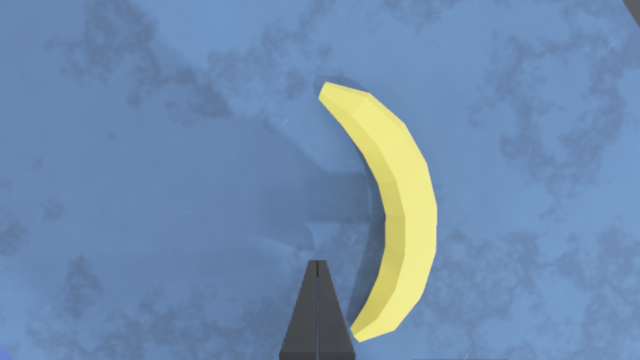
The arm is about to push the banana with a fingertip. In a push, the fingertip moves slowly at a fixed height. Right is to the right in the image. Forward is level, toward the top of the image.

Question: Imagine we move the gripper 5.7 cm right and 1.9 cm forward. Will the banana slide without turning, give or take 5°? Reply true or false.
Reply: false

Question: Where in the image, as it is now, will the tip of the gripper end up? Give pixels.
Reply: (418, 231)

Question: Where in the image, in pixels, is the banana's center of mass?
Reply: (393, 212)

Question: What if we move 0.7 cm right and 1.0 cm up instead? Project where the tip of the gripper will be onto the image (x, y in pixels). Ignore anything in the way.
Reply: (330, 273)

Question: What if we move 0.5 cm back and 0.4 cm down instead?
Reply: (317, 271)

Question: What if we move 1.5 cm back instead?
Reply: (317, 290)
